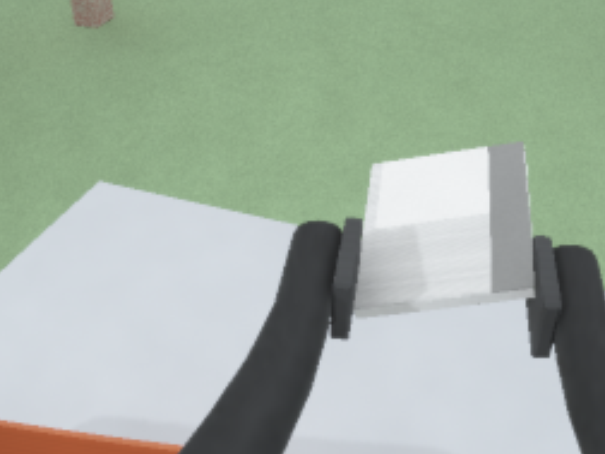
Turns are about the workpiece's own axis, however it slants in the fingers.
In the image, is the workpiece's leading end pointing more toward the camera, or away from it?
away

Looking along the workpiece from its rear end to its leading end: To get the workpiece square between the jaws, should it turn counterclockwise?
no

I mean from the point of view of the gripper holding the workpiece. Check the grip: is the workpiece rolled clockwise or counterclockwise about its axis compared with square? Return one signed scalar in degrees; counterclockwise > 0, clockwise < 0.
17
